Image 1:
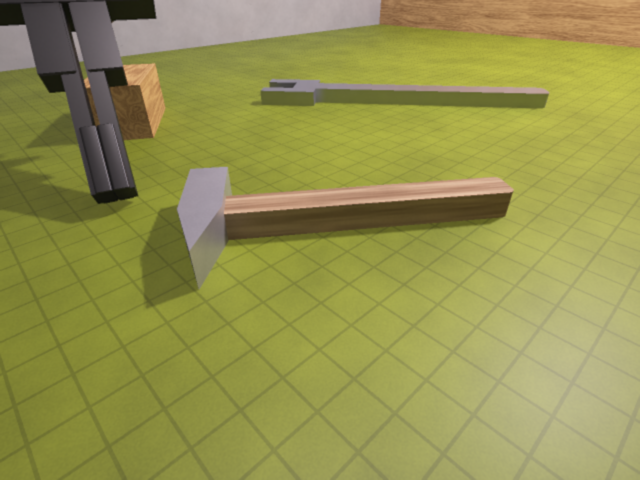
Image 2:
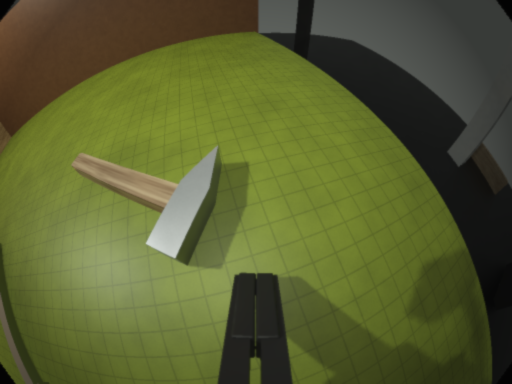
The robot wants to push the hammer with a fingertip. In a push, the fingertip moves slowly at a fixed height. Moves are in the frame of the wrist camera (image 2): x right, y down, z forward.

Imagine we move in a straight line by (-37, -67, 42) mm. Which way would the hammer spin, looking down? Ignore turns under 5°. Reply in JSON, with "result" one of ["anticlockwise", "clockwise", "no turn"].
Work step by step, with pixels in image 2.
The push goes from (256, 285) to (205, 169).
In image 2, it goes mostly up.
The center of mass is at (178, 205).
The push's line passes right of the center of mass.
Pushing up, right of the center of mass, turns it counterclockwise.
Answer: {"result": "anticlockwise"}
